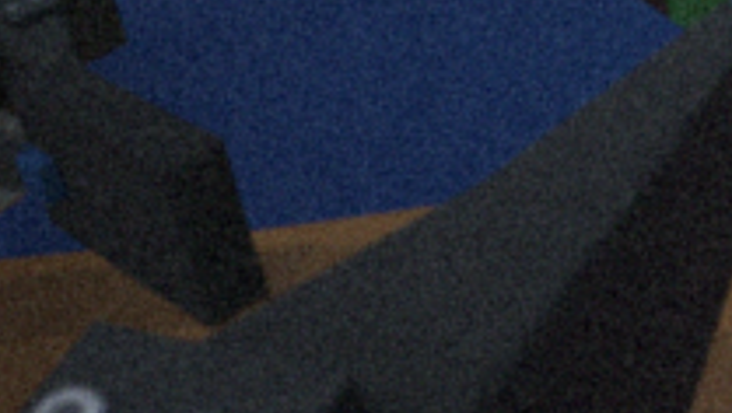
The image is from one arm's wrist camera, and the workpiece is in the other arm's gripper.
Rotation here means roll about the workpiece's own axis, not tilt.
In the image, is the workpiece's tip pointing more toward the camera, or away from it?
toward
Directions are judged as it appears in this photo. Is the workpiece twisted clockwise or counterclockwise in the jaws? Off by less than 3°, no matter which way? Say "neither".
clockwise
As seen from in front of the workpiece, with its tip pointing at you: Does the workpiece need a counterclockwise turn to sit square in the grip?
yes
